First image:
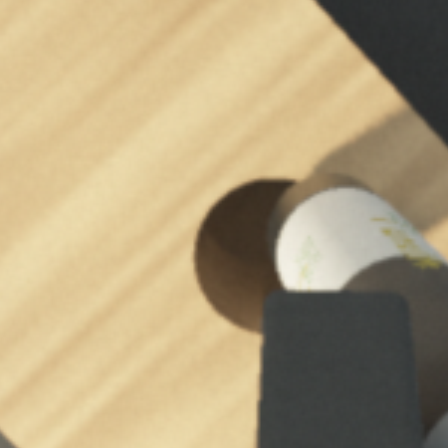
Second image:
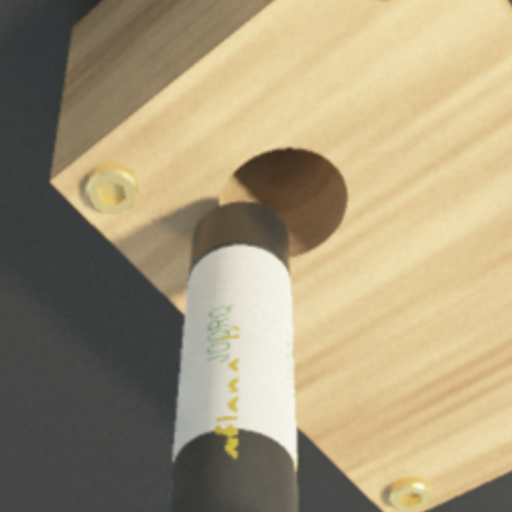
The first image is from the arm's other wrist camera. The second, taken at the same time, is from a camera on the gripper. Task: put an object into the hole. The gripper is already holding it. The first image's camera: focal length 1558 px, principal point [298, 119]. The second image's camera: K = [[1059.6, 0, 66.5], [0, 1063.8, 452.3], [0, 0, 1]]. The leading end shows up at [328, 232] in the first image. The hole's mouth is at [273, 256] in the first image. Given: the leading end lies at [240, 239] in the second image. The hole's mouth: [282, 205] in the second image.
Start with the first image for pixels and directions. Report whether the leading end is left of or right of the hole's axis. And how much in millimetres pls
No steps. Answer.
right, 5.1 mm

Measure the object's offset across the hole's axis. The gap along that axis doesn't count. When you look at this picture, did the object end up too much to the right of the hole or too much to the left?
right

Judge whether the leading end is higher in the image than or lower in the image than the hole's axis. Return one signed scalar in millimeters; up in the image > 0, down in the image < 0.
2.9

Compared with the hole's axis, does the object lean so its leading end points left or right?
left

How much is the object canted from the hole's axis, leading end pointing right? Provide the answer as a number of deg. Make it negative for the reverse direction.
-3.7

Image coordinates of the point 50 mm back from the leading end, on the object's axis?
[432, 373]

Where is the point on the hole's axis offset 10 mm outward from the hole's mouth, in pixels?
[277, 277]

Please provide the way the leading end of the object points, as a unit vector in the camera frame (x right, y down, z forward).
[-0.11, -0.11, 0.99]

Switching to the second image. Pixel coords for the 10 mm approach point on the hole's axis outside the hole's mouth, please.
[289, 251]

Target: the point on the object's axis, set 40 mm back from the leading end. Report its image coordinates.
[234, 467]

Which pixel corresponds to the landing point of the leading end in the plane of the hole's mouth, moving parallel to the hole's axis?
[238, 224]

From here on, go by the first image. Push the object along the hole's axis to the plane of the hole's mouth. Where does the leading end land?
[326, 226]
